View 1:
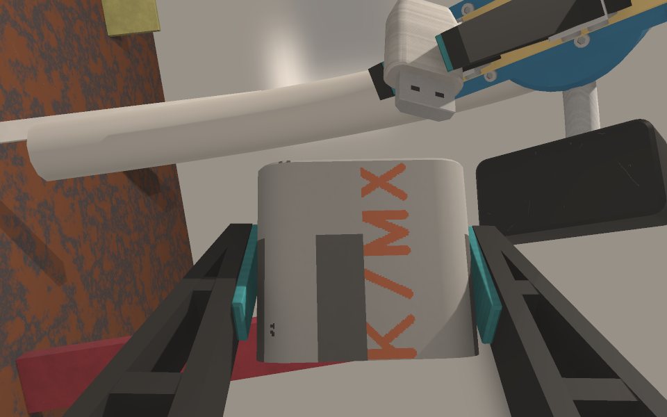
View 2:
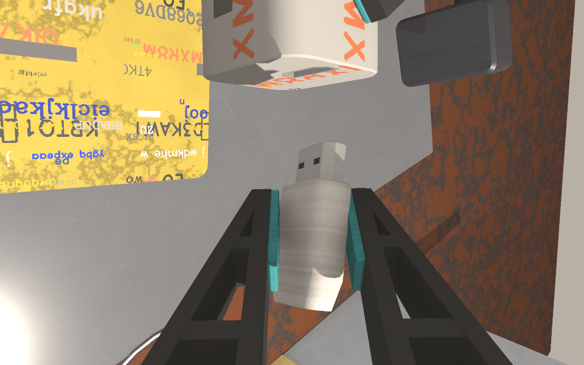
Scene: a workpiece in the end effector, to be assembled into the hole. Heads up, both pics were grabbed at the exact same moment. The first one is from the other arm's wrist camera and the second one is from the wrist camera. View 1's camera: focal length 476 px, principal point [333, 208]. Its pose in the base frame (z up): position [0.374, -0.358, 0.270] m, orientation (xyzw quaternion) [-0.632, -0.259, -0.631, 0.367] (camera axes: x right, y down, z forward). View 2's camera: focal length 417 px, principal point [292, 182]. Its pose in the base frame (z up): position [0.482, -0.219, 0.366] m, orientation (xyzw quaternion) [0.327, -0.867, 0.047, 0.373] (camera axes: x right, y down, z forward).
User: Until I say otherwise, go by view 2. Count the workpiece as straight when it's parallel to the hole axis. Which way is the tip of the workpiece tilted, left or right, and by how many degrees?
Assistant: Right, 7 degrees

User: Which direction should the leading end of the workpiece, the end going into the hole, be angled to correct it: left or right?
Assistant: left

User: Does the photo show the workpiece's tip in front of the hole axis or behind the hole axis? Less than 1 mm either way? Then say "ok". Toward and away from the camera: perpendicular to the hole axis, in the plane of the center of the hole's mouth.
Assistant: in front

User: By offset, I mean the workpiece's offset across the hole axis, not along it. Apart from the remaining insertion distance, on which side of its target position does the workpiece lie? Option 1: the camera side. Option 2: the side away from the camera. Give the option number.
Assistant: 1

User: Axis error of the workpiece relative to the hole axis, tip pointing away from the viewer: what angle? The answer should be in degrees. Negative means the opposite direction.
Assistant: 17

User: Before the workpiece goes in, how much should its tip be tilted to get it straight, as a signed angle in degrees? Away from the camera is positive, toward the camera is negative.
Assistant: -17°

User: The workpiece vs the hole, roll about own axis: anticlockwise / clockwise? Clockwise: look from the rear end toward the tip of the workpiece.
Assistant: anticlockwise
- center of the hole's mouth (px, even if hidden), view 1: [392, 185]
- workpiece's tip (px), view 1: [423, 111]
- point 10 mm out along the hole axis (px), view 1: [389, 140]
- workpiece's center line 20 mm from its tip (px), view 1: [423, 51]
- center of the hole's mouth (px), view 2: [306, 72]
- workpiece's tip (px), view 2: [319, 147]
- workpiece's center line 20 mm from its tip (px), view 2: [309, 235]
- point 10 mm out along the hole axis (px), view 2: [307, 112]
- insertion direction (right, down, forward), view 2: [-0.01, -1.00, -0.07]
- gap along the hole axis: 19.1 mm
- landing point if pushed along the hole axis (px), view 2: [318, 62]
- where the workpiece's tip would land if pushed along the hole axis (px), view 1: [429, 190]

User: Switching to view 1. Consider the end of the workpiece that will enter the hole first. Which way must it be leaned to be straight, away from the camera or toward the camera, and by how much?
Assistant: Away from the camera, 18°

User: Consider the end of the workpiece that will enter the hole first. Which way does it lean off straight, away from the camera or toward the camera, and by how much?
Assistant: Toward the camera, 18°

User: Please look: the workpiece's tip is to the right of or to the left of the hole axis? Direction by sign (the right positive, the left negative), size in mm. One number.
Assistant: 7.9

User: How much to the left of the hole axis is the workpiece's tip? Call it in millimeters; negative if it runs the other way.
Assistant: -7.9
